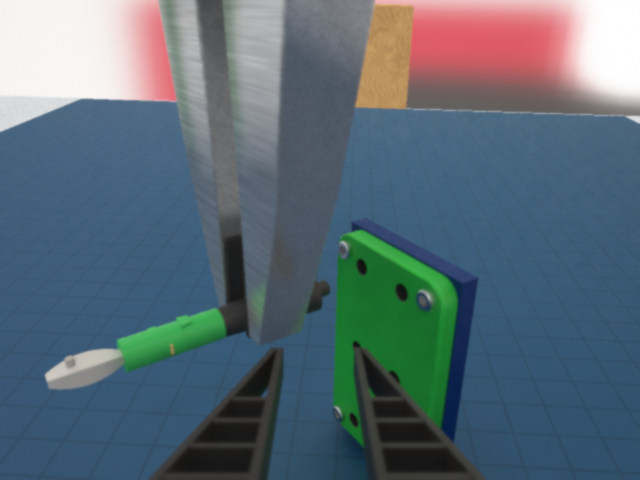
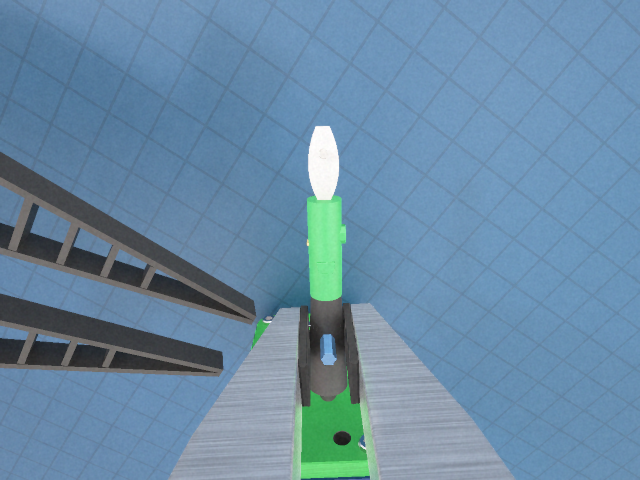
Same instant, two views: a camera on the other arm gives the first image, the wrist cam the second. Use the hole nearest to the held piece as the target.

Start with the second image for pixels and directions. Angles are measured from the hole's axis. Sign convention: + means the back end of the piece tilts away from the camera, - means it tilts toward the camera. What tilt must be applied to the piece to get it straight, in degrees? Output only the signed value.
-2
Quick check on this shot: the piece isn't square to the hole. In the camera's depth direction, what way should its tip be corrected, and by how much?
Away from the camera, 2°
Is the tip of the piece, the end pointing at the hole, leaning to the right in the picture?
No
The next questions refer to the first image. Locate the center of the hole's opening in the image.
(361, 267)
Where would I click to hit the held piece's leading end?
(326, 287)
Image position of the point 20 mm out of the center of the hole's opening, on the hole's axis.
(308, 283)
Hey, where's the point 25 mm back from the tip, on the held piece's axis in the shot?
(249, 313)
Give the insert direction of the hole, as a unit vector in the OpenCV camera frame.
[0.82, -0.22, 0.52]
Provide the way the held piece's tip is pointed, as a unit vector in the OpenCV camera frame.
[0.84, -0.25, 0.48]
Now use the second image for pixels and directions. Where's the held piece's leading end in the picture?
(328, 396)
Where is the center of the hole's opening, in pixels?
(342, 438)
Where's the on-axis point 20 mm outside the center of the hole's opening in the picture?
(339, 386)
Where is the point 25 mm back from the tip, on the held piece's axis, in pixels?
(326, 322)
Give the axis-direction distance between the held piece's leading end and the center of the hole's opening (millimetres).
15.8
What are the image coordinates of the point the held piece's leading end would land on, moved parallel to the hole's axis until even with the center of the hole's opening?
(330, 436)
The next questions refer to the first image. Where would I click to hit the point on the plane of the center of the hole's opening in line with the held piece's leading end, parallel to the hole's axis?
(368, 273)
